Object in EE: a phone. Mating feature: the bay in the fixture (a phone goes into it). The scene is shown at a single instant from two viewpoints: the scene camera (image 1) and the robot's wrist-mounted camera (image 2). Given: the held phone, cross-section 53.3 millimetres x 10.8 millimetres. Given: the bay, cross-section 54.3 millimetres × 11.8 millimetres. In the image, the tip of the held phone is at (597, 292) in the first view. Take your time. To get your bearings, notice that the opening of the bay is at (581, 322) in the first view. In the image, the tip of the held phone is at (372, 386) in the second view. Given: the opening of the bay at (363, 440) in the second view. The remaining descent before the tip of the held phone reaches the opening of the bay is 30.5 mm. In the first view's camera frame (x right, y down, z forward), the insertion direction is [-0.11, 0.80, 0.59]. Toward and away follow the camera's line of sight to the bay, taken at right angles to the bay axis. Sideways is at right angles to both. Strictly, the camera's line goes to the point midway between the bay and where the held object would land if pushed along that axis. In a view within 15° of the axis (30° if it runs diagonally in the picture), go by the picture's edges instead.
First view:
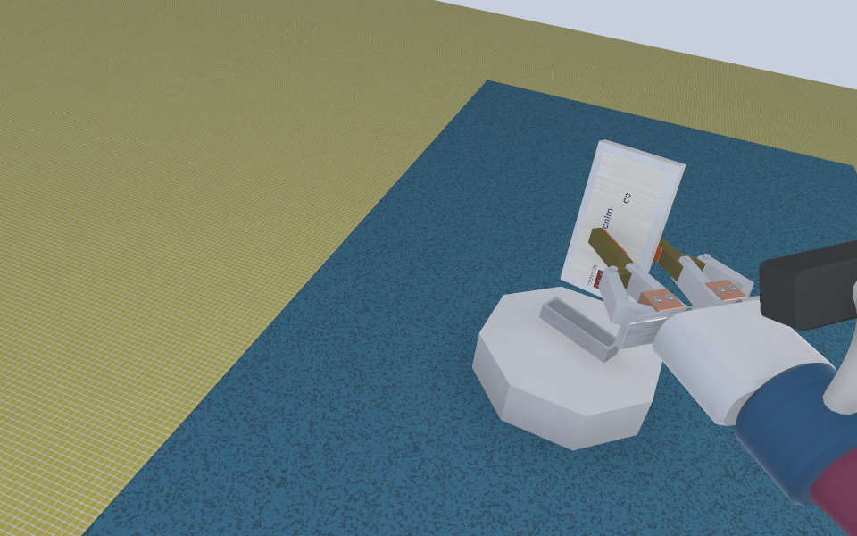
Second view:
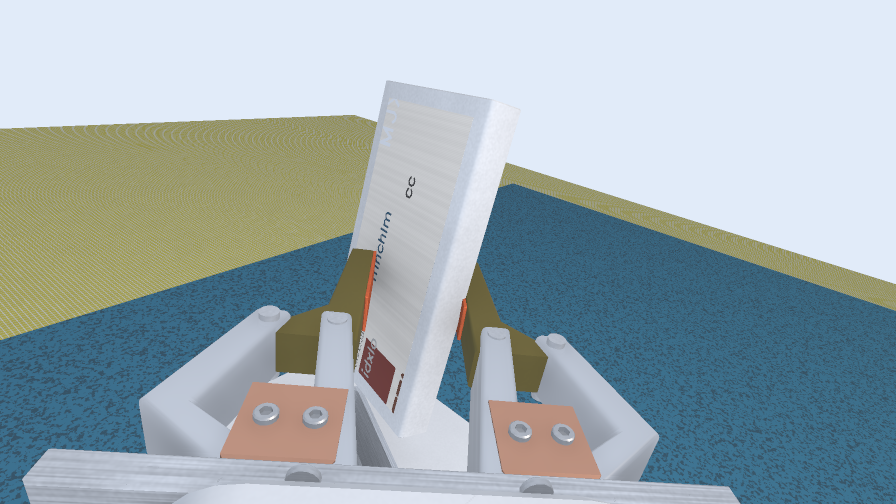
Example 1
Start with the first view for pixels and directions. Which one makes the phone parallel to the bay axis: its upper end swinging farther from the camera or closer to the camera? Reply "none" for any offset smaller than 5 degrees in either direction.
Closer
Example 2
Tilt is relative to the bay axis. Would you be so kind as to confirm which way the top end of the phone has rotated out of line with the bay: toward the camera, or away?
Away
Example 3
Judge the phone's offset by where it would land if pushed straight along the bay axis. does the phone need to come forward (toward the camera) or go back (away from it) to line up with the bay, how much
back, 2.8 mm
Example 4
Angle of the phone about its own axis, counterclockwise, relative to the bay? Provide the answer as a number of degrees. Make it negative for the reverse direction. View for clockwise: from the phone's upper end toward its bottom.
+8
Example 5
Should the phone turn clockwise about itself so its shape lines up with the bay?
Yes
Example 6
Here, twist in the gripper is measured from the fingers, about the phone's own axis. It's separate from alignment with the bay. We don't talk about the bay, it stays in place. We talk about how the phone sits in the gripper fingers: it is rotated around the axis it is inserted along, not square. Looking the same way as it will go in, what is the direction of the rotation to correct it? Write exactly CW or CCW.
CW
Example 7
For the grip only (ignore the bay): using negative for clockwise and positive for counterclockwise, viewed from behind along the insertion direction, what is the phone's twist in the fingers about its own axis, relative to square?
32°
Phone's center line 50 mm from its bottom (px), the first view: (619, 224)
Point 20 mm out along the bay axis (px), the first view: (588, 300)
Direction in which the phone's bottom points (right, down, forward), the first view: [-0.16, 0.89, 0.42]
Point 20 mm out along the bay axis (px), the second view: (367, 399)
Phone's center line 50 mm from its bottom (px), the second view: (407, 248)
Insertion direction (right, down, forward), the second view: [-0.16, 0.89, 0.43]
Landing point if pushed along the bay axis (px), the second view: (365, 450)
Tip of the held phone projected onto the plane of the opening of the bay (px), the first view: (586, 326)
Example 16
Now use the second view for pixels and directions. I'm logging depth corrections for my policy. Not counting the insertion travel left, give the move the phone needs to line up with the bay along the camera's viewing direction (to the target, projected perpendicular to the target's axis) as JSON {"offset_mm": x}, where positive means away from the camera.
{"offset_mm": 4.8}
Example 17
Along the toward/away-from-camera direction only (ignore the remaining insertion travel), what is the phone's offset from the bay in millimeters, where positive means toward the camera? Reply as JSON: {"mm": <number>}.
{"mm": 4.8}
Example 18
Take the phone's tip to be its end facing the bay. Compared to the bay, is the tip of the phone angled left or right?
Left.
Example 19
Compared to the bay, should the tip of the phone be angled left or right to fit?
Right.
